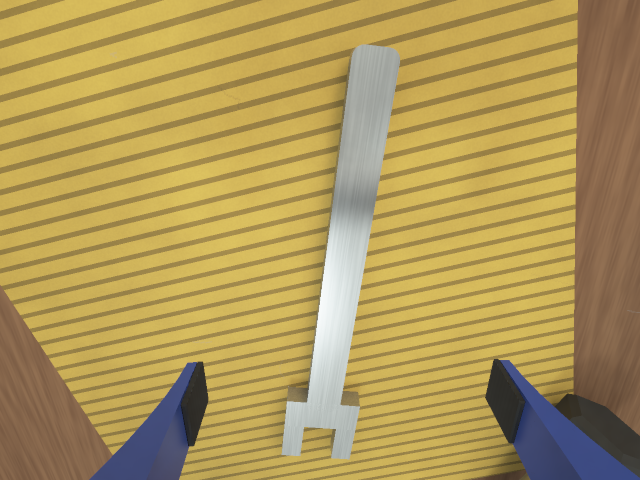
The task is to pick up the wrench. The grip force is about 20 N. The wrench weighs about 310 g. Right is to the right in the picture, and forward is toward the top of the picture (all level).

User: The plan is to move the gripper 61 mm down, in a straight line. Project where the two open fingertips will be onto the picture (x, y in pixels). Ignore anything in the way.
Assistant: (240, 281) and (433, 280)

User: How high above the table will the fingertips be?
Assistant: 5 mm

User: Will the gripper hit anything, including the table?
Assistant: No

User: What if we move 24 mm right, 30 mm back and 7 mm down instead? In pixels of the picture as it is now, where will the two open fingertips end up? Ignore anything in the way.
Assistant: (289, 432) and (534, 429)

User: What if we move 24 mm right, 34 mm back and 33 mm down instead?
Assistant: (293, 385) and (500, 383)

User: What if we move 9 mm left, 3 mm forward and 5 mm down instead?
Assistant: (179, 360) and (454, 358)

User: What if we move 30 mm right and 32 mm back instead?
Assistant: (306, 453) and (560, 450)

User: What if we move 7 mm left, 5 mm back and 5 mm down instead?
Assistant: (191, 381) and (459, 379)

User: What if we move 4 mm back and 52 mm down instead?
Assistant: (237, 301) and (438, 299)

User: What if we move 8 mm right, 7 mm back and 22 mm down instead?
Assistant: (246, 351) and (483, 349)
